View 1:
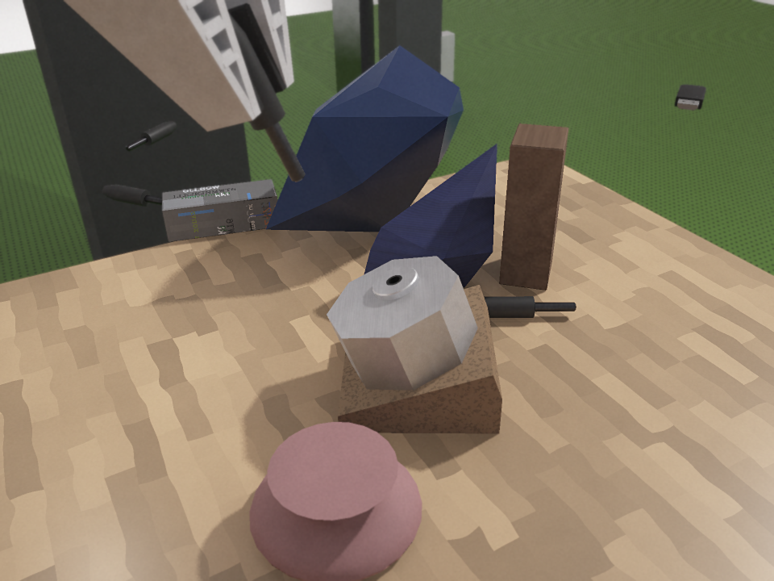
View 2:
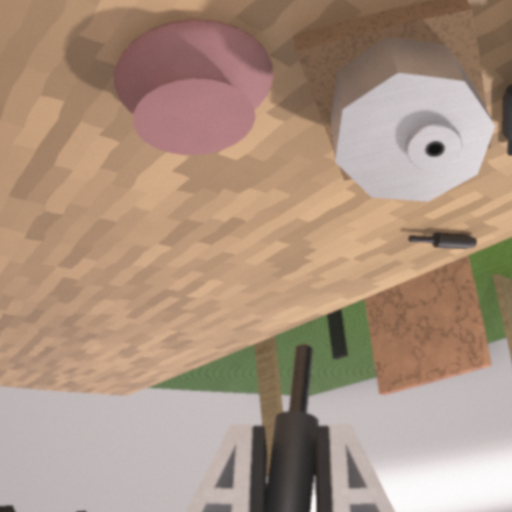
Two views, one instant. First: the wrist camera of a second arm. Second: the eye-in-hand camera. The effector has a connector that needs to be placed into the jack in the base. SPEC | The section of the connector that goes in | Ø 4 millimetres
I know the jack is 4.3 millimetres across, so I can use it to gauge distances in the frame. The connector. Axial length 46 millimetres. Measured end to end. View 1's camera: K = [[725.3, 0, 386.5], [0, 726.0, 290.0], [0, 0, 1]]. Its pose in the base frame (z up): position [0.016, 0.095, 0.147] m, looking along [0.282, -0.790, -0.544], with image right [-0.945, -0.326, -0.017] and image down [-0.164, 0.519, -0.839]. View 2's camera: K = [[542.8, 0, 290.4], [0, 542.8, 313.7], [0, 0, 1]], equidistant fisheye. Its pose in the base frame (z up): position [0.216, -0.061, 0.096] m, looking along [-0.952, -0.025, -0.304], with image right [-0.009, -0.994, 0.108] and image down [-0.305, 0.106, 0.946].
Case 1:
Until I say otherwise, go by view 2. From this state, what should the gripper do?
Swing the connector's tail end 5.7° right, pivoting on its tip. Shift the connector 40.5 mm right and 0.6 mm to the near side. Then push it straight in.
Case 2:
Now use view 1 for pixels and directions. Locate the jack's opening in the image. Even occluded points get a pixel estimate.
[394, 280]
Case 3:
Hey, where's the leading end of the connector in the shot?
[299, 178]
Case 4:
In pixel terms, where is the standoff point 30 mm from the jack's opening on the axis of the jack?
[363, 208]
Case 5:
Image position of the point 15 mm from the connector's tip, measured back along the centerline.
[274, 130]
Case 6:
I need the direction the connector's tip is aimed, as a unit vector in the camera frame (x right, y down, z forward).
[0.36, 0.73, 0.58]
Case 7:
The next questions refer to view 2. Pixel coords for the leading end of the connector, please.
[304, 346]
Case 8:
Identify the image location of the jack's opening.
[435, 149]
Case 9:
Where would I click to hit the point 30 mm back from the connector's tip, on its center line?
[291, 474]
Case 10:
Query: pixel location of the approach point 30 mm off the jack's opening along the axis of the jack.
[456, 219]
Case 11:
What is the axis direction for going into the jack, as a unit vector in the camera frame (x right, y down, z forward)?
[0.00, -0.81, 0.59]
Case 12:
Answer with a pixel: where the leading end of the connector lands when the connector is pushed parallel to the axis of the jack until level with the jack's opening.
[301, 171]
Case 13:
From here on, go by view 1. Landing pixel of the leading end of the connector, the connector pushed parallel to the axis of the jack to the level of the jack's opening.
[380, 352]
